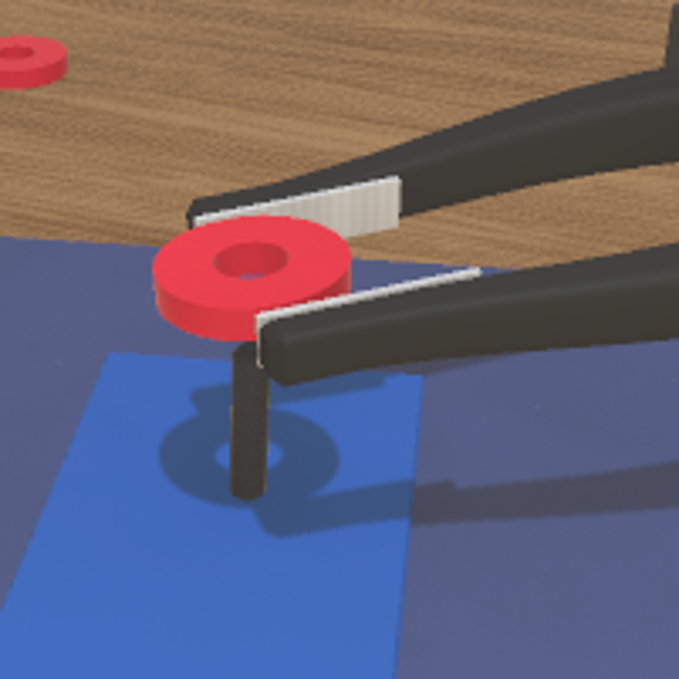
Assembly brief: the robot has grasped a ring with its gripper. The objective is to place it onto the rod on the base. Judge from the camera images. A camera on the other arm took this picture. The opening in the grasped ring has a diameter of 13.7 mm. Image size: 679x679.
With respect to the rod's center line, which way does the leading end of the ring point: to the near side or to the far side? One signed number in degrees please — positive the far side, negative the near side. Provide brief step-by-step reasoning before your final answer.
If it were straight, the ring would be seen about 63° from end-on
It's seen about 61° from end-on
Its rear end leans 63 - 61 = 2° to the near side, so its leading end points to the far side
So: +2
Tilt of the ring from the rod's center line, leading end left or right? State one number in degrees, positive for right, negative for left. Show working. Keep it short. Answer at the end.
Leading end at [252, 292]
10 mm back along its center line: [249, 242]
If it were straight, that would be at [254, 241]
The difference has a component of 4.2 px left
At about 5.64 px/mm, that's 4.2 / 5.64 = 0.7 mm
Its rear end leans asin(0.7 / 10) = 4° that way, so its leading end points right
So: +4
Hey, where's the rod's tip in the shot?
[251, 347]
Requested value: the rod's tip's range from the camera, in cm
29.5 cm
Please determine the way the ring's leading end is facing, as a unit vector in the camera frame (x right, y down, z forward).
[0.11, 0.78, 0.61]
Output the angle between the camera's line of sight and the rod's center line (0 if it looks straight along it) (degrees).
61
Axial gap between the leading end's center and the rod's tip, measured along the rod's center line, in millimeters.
10.7 mm
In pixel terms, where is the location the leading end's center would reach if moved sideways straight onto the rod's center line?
[253, 295]
